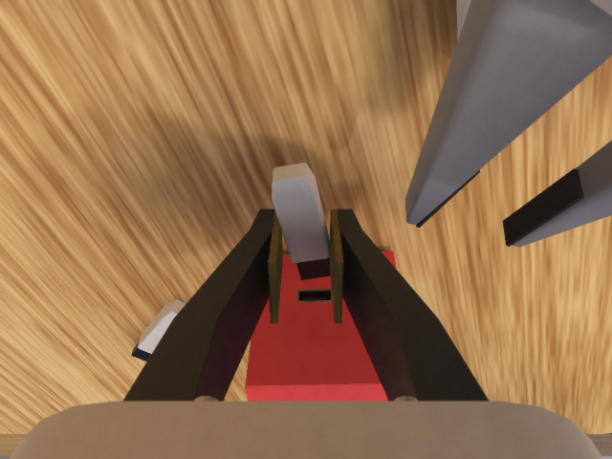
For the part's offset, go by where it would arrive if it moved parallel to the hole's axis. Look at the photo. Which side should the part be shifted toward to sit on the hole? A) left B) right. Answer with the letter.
A

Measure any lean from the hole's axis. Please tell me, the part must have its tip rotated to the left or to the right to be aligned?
To the left.

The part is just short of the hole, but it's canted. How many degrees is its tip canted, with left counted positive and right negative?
-8.0°

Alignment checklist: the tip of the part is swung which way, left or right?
right
